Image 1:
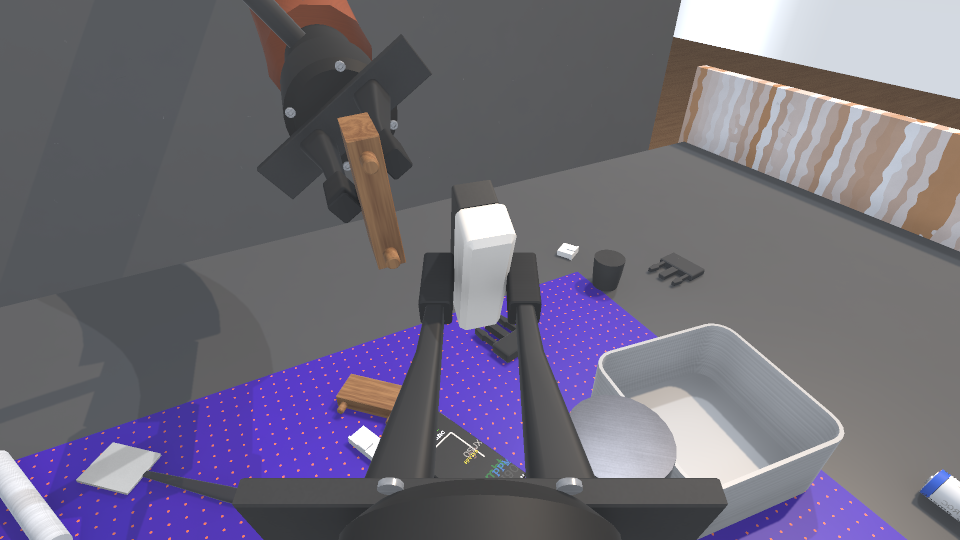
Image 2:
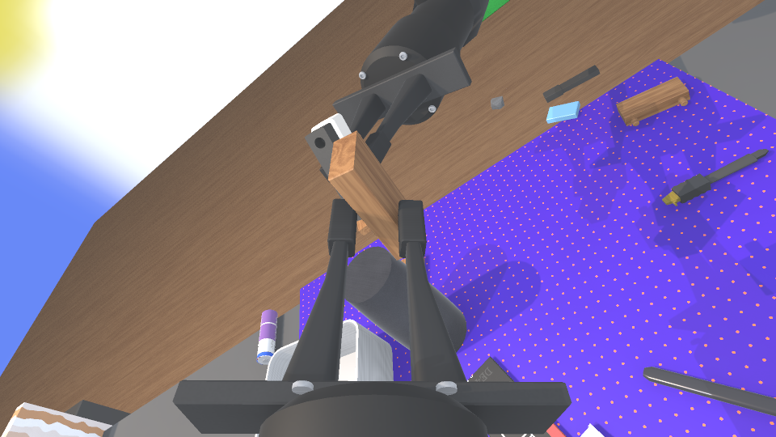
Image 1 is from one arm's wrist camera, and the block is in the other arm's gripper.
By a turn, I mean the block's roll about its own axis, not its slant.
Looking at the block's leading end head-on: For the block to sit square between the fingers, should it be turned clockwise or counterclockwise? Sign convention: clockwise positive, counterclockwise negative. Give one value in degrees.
-31
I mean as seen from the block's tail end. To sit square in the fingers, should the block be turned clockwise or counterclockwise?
clockwise
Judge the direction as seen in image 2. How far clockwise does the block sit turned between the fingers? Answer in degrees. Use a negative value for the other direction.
-31
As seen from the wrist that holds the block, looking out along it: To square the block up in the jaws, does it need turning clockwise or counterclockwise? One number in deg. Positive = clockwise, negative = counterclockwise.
+31
